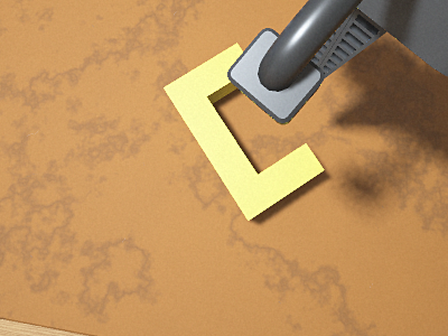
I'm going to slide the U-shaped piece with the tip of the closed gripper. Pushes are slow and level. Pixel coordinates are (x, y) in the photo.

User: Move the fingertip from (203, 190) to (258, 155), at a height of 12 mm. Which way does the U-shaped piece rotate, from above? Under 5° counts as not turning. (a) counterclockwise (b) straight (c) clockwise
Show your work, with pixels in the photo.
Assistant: In the photo, it goes mostly right.
The center of mass is at (234, 136).
The push's line passes below the center of mass.
Pushing right, below the center of mass, turns it counterclockwise.
Answer: a
